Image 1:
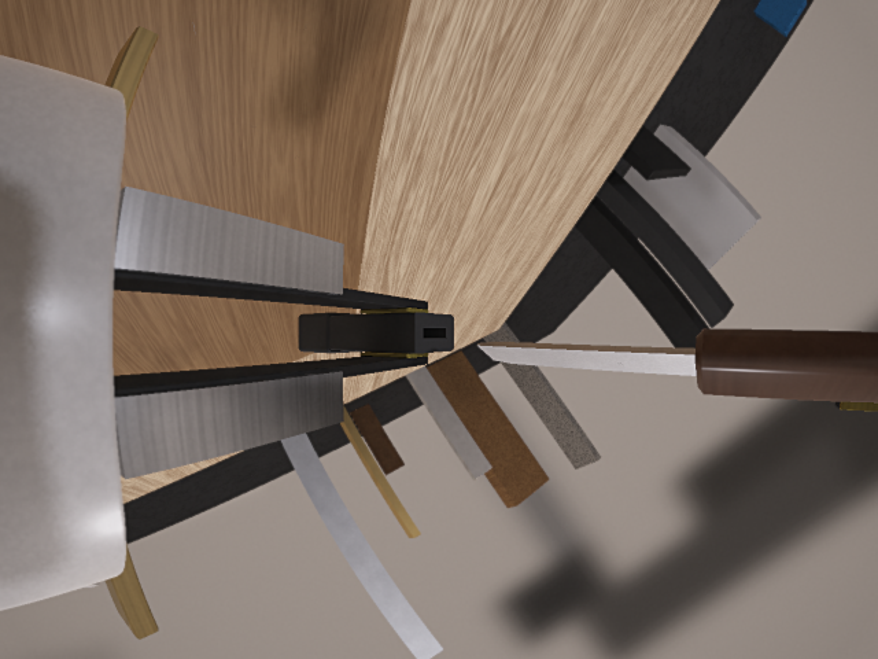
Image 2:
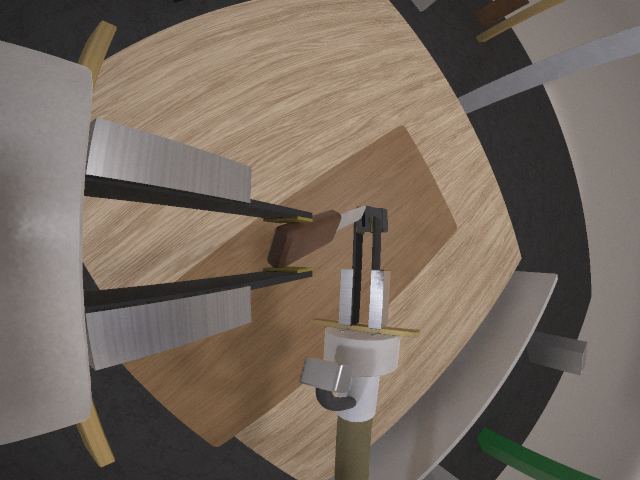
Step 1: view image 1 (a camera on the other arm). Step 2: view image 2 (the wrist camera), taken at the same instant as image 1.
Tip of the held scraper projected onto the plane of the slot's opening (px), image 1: (444, 350)
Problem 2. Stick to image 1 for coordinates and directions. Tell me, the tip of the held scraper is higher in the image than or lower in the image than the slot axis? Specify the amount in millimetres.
Lower, 6.7 mm
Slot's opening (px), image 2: (363, 219)
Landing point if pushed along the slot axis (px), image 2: (369, 212)
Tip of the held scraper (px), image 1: (485, 351)
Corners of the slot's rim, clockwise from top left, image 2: (361, 211), (364, 211), (365, 226), (361, 226)
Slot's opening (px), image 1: (435, 332)
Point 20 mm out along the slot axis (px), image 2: (356, 218)
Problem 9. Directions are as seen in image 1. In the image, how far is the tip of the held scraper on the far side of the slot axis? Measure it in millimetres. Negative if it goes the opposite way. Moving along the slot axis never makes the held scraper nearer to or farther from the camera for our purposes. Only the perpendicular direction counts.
+6.1
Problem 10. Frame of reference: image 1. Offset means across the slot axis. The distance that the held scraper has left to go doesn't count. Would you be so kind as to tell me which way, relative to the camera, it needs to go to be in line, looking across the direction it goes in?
Toward the camera
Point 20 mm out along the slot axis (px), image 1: (483, 332)
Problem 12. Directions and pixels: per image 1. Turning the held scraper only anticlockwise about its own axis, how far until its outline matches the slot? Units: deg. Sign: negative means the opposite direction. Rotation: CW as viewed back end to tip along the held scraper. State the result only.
+29.2
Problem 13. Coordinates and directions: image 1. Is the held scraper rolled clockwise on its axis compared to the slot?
Yes
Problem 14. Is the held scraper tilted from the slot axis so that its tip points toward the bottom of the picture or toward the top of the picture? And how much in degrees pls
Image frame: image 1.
Up, 1.3 deg
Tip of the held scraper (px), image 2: (363, 211)
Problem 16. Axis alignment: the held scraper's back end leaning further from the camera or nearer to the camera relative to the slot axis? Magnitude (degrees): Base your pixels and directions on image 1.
Nearer, 10.9 deg
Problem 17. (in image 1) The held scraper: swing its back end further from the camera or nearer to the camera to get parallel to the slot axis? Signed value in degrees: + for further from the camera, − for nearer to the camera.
+10.9
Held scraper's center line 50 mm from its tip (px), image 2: (343, 220)
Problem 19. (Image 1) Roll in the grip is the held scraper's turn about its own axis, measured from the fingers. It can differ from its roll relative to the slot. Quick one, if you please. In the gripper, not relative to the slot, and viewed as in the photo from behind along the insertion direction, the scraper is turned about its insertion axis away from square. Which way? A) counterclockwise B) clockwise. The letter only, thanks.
B
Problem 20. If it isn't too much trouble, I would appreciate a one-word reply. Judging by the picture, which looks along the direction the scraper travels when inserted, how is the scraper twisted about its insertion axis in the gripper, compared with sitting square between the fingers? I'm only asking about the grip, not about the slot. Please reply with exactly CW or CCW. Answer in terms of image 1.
CW
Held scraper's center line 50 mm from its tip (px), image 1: (620, 359)
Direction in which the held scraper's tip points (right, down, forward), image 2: [0.46, -0.23, 0.86]
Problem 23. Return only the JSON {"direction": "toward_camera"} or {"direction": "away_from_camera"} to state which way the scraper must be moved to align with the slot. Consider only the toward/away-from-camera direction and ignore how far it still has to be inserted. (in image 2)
{"direction": "away_from_camera"}
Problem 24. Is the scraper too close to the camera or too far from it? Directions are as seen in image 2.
Too close
